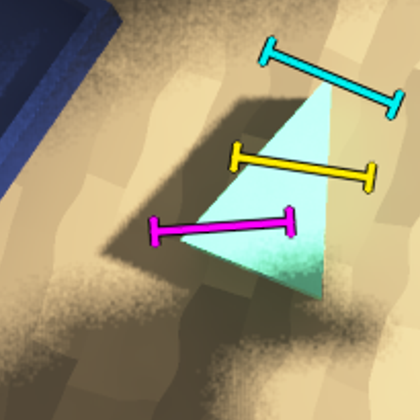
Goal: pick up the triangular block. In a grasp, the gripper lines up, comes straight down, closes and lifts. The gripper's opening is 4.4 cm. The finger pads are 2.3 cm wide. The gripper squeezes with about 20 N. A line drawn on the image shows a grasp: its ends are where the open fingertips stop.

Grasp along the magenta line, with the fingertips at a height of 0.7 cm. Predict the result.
A finger hits the triangular block on the way in.
